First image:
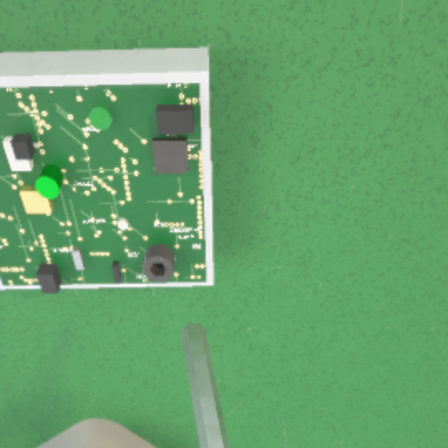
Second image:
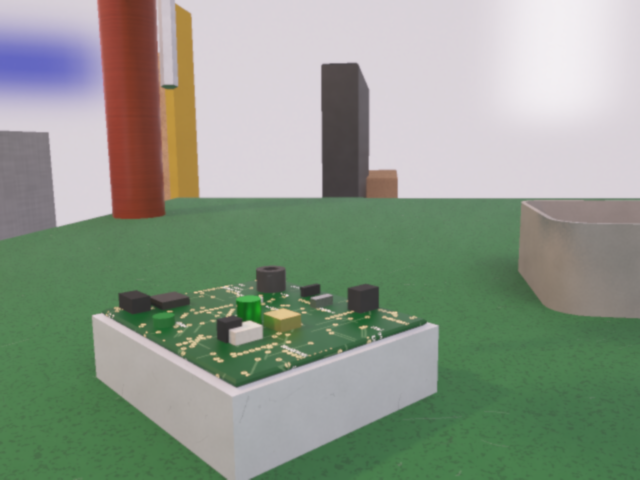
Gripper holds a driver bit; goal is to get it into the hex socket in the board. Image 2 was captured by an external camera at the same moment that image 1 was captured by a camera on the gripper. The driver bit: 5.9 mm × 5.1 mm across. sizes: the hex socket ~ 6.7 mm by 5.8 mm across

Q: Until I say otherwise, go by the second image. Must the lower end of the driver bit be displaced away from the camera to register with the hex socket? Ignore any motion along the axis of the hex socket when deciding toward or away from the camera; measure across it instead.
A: Yes
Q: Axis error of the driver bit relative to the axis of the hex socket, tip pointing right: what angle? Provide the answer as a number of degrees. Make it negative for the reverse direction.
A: +0.1
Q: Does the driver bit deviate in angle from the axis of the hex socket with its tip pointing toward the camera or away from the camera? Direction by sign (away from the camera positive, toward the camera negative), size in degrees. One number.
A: -10.5
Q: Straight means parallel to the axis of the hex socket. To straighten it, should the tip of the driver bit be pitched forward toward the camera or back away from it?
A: The tip should be pitched back away from the camera.
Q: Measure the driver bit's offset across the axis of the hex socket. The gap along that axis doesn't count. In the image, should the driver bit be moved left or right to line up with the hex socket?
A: Right
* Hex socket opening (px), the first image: (158, 269)
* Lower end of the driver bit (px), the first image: (192, 329)
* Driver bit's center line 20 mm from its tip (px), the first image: (205, 397)
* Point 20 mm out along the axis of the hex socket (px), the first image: (154, 304)
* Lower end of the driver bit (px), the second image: (169, 87)
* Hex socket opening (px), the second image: (270, 268)
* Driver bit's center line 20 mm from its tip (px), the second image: (167, 30)
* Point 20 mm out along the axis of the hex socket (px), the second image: (269, 216)
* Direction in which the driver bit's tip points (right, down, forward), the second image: [0.04, 1.00, -0.02]
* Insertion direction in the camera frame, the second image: [0.01, 0.99, 0.16]
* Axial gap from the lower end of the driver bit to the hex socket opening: 66.7 mm
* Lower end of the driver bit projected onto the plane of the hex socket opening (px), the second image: (178, 274)
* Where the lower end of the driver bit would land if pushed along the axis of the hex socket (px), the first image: (197, 191)
